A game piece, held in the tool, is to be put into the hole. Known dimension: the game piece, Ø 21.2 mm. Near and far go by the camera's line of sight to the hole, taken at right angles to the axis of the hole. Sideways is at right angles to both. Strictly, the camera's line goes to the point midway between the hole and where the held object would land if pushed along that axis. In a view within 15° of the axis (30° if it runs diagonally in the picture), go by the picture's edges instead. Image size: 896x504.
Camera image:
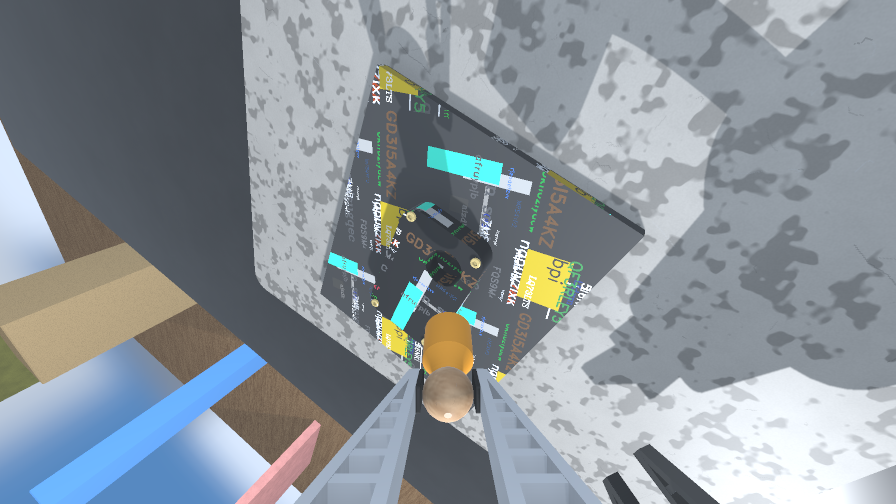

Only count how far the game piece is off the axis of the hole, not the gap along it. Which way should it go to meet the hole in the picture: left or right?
Left
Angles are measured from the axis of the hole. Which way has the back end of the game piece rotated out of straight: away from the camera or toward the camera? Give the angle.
Toward the camera, 19°
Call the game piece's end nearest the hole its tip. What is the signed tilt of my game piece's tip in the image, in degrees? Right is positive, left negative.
-21°
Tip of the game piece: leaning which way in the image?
Left
